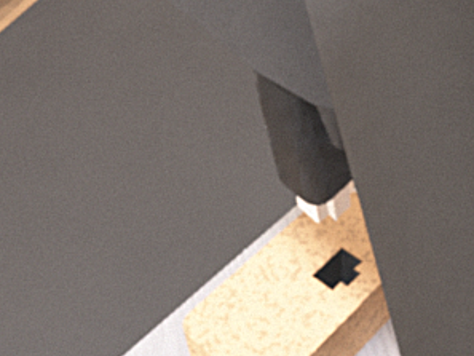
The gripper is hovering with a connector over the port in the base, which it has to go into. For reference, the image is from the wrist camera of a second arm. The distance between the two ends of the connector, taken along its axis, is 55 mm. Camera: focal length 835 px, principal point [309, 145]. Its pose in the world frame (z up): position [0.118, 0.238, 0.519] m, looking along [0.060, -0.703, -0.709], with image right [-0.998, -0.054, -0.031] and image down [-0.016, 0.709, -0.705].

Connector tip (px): [326, 198]
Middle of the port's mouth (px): [337, 268]
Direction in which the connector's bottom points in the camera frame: [0.09, 0.51, 0.86]
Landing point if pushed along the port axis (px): [328, 268]
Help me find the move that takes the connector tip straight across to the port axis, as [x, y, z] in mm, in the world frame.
[-2.3, -0.2, 0.0]
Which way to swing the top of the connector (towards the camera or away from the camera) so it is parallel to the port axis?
Away
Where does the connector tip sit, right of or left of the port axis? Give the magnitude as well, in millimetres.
2 mm left
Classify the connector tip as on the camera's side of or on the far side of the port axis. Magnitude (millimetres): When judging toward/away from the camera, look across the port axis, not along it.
0 mm
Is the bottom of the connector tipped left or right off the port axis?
Right
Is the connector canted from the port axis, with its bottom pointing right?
Yes
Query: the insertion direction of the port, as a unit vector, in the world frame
[0.00, 0.00, -1.00]
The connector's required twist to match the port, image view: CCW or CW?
CCW
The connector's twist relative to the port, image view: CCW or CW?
CW
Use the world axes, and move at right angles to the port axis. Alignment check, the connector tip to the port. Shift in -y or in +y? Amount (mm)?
0 mm
